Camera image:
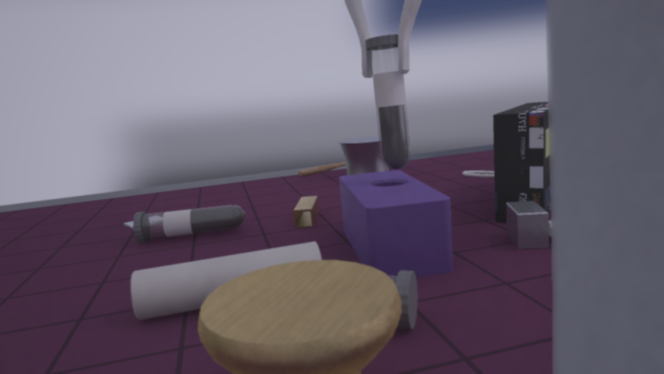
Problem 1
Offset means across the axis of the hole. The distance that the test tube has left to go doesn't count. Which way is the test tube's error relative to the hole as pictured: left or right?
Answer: Right

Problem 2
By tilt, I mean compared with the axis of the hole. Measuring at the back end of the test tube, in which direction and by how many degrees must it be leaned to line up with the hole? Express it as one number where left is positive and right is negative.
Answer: -2°
